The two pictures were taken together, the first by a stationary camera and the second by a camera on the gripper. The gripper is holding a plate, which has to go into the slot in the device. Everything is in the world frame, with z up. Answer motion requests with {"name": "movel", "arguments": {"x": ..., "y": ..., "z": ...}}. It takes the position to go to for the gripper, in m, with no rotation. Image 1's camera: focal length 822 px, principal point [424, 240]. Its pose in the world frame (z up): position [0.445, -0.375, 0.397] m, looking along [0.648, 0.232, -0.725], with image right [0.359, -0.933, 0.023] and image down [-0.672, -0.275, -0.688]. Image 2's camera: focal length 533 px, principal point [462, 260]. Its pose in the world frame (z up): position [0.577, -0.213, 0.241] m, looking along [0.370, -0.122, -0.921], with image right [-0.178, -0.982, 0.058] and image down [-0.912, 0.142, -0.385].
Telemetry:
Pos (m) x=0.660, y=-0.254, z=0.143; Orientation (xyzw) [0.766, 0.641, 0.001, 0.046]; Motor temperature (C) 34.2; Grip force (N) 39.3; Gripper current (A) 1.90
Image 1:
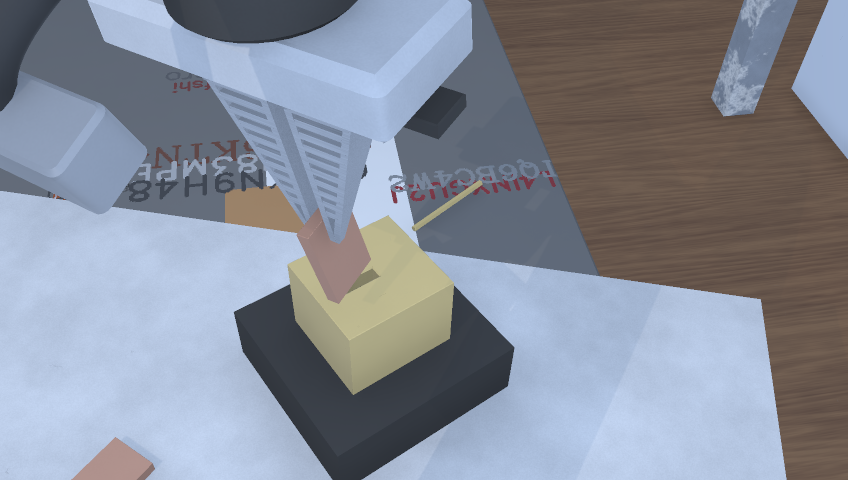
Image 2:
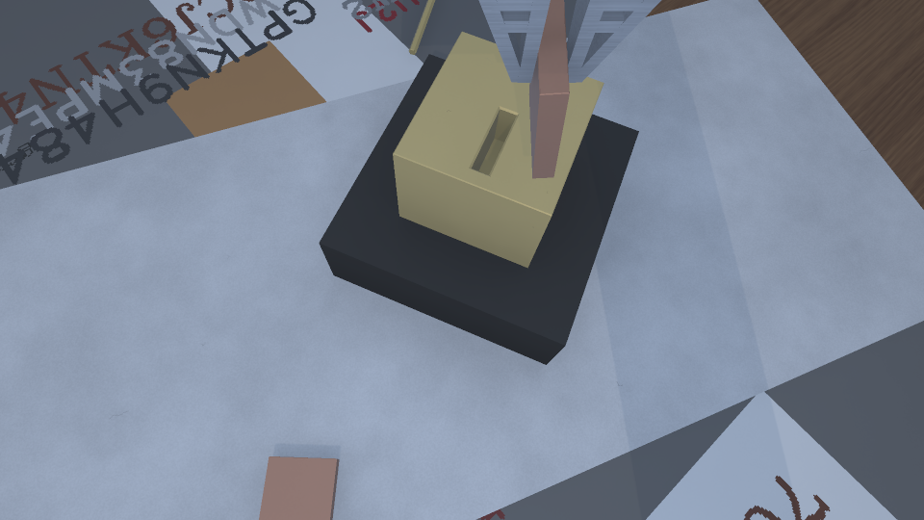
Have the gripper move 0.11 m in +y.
{"name": "movel", "arguments": {"x": 0.660, "y": -0.144, "z": 0.143}}

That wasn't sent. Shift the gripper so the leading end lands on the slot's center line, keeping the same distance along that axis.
{"name": "movel", "arguments": {"x": 0.677, "y": -0.246, "z": 0.143}}
